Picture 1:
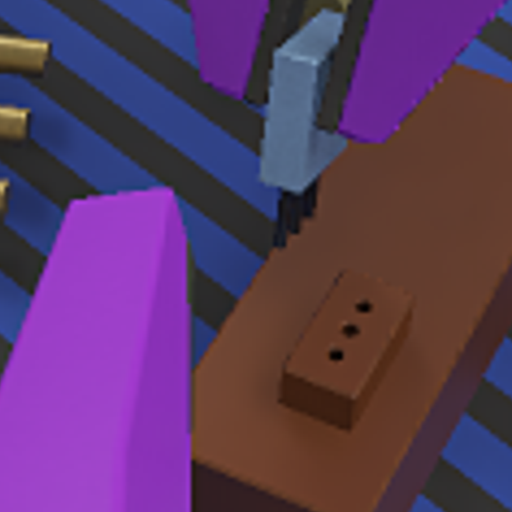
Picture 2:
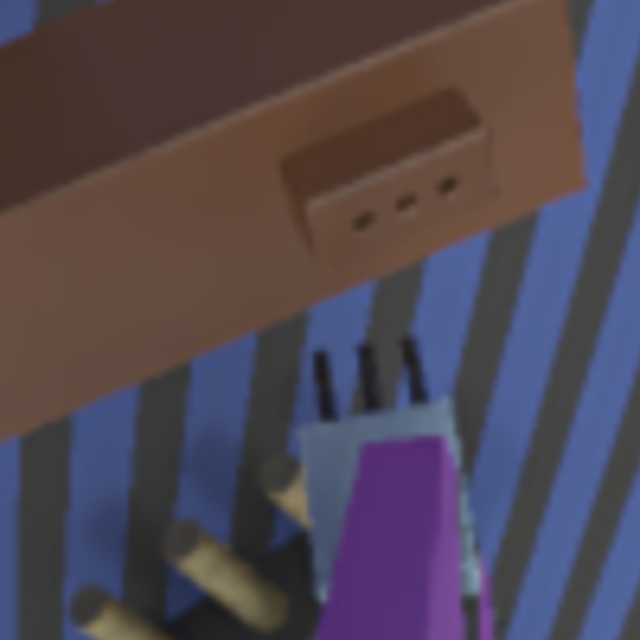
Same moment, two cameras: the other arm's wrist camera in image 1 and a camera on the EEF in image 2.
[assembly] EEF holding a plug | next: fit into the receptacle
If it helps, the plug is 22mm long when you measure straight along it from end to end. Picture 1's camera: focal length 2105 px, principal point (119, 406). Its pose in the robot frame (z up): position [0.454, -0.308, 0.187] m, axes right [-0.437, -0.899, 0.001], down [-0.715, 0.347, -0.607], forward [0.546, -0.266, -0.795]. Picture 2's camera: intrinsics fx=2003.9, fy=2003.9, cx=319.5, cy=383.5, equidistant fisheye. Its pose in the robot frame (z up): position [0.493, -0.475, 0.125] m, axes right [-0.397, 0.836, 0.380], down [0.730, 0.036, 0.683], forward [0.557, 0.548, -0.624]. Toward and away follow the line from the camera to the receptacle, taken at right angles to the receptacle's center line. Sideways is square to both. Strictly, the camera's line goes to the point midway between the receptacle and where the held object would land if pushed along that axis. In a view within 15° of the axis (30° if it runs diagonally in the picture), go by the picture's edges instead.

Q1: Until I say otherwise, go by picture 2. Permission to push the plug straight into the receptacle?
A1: Not yet. Tilt the plug's tail end 18° to the right, pivoting on its leading end. Shift the plug 8.5 mm to the right and 7.8 mm toward the viewer. Then guide it straight in.
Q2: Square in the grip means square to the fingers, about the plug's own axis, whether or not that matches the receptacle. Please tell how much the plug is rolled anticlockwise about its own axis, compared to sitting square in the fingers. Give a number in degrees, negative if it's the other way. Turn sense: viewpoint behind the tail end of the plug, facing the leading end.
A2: -4
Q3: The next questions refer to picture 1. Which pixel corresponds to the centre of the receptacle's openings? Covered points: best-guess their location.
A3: (349, 329)
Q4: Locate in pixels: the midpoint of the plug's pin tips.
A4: (293, 230)
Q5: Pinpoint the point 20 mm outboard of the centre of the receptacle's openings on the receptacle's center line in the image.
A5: (368, 191)
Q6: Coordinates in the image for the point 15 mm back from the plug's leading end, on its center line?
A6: (311, 98)
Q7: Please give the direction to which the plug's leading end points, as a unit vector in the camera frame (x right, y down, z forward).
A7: [-0.07, 0.81, 0.58]
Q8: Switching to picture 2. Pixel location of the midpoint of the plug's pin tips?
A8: (364, 347)
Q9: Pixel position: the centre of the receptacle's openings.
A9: (406, 204)
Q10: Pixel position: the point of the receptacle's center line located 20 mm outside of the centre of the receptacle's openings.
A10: (524, 385)
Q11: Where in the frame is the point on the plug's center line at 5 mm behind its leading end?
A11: (372, 400)
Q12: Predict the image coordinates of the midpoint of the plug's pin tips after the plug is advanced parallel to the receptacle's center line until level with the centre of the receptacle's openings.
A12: (348, 319)
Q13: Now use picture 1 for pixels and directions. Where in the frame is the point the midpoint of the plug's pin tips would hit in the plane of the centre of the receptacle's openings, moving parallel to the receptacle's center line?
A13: (291, 252)
